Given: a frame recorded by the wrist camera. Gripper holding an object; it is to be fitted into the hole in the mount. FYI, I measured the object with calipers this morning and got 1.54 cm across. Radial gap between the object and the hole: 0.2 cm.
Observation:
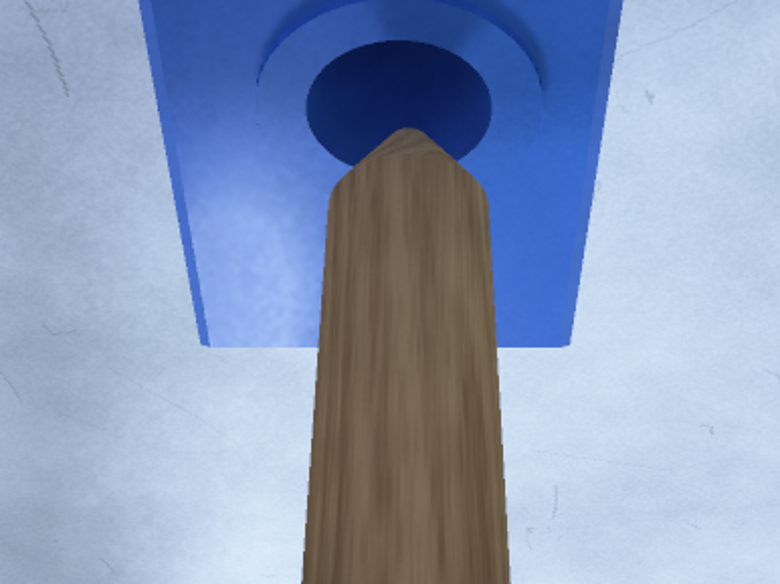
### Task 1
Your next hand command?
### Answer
It's lined up and straight, so slide it straight in.
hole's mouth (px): (399, 111)
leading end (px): (408, 142)
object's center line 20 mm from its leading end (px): (407, 300)
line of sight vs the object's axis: 44.7°
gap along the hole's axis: 4.6 mm
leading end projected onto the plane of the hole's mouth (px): (408, 111)
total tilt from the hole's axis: 0.4°
